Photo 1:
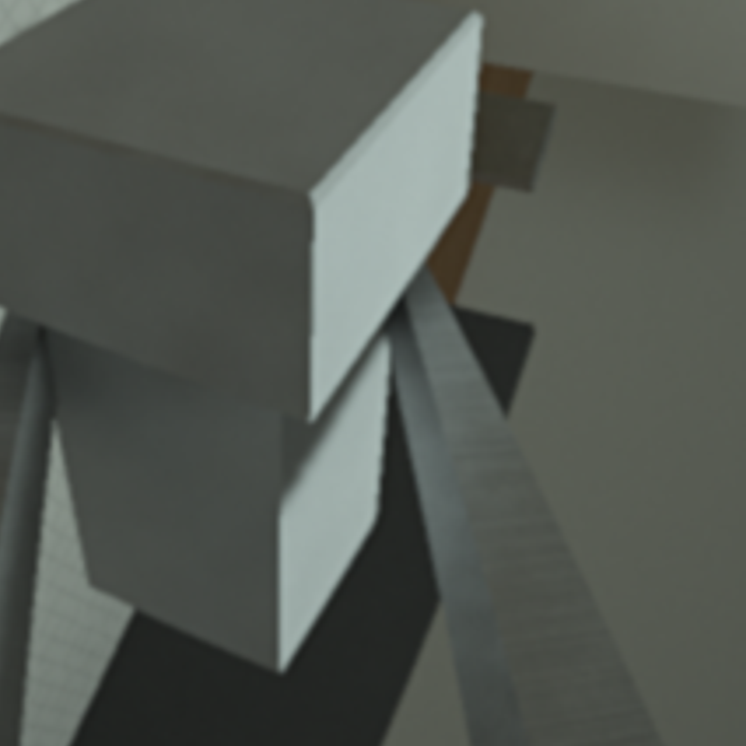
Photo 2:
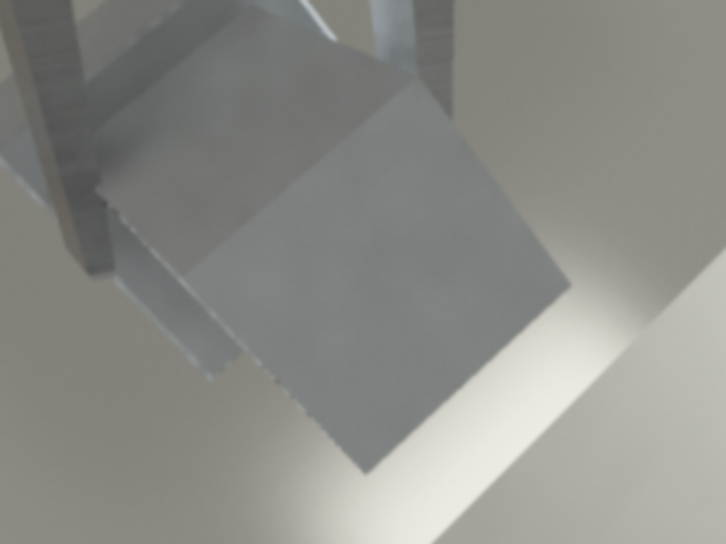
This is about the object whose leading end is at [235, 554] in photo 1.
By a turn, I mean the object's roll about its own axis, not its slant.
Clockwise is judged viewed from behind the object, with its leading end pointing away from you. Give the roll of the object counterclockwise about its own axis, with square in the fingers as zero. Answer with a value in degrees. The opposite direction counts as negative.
-31
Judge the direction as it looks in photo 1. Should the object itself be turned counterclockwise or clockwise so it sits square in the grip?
counterclockwise
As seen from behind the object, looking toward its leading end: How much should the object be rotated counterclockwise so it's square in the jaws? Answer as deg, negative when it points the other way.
+31
